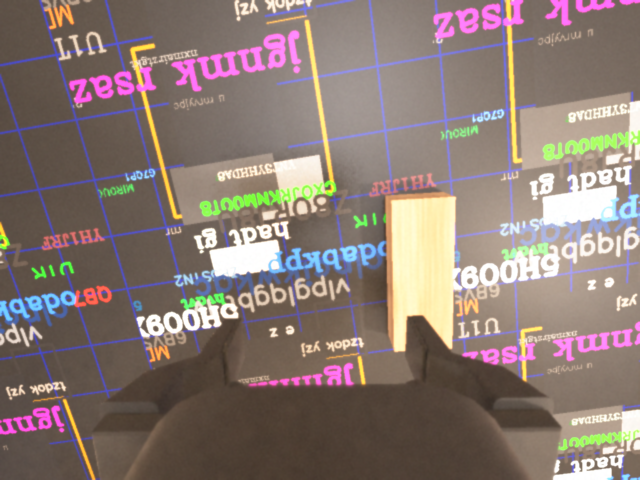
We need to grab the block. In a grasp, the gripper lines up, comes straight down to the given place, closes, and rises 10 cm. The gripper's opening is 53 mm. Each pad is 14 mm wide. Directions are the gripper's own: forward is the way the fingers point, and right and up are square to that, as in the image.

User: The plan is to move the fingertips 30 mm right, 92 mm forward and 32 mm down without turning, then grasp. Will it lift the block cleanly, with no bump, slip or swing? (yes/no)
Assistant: no

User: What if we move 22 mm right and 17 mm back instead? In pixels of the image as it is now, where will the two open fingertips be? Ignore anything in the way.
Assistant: [308, 365] and [494, 363]

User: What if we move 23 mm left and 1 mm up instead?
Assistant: [172, 336] and [334, 334]
